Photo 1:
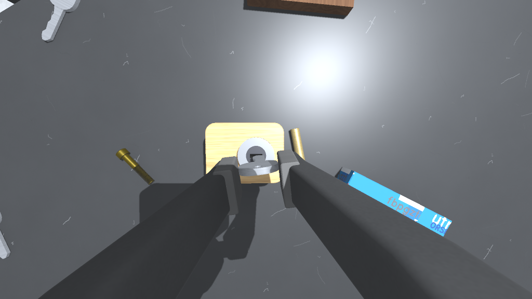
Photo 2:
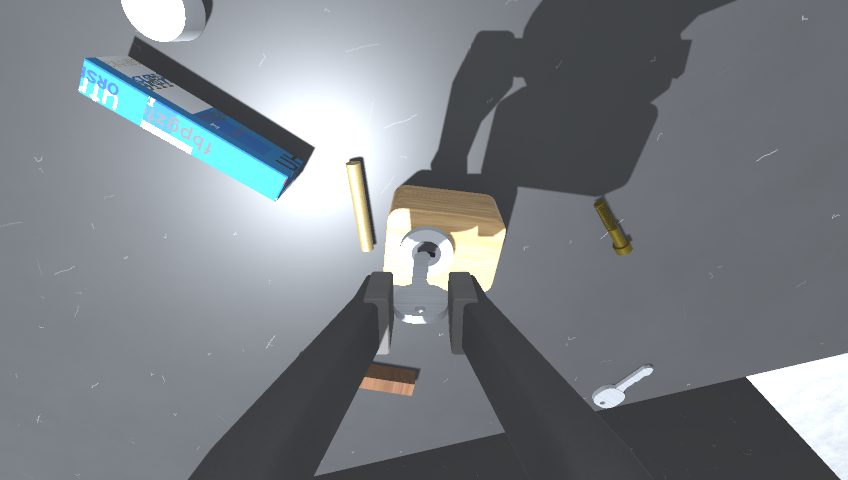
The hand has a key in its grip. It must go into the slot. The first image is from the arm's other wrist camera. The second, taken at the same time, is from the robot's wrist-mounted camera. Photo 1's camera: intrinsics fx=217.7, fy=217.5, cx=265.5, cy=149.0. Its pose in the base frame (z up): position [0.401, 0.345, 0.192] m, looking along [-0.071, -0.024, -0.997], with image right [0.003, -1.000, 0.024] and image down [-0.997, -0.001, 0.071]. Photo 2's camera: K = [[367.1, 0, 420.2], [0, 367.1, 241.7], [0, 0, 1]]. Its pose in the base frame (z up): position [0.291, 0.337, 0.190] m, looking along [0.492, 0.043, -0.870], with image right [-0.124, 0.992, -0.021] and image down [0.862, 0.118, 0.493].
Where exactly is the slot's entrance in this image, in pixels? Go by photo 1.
(256, 155)
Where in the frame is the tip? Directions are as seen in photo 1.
(258, 157)
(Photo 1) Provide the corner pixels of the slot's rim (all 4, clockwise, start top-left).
(249, 153), (262, 153), (262, 157), (249, 157)
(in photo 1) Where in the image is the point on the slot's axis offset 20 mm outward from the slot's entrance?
(255, 159)
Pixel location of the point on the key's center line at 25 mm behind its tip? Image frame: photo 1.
(258, 162)
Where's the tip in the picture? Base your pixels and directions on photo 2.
(423, 253)
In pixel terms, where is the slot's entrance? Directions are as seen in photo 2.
(426, 254)
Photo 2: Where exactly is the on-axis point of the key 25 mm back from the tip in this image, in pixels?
(421, 282)
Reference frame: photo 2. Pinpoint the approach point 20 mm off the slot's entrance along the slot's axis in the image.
(426, 277)
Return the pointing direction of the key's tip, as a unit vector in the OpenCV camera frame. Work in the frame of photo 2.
[0.04, -0.46, 0.89]
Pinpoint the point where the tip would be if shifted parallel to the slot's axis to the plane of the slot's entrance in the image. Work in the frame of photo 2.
(423, 252)
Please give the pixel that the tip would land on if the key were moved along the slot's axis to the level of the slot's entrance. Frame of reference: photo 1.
(258, 156)
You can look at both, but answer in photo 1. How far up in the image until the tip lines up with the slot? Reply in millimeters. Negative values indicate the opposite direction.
1
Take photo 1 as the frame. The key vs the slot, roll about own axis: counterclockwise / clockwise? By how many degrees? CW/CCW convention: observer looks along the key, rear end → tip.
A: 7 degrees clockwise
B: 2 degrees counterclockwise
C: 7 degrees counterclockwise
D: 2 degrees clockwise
C
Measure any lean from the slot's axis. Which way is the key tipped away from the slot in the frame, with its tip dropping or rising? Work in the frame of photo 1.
rising
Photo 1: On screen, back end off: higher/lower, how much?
Lower, 2°
